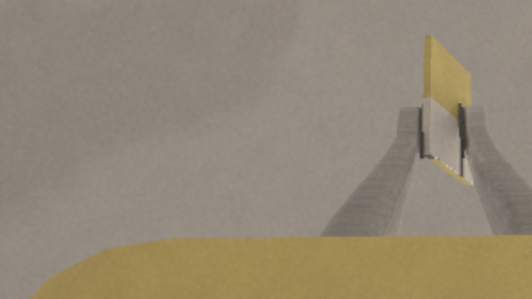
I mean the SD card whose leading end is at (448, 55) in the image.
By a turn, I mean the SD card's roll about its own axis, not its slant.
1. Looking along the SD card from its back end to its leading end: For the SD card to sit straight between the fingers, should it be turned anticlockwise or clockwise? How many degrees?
clockwise, 27°

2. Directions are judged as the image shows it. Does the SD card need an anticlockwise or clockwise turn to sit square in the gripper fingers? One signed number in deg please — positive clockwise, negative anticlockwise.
27

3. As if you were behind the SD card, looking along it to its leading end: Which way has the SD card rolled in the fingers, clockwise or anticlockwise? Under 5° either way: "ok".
anticlockwise
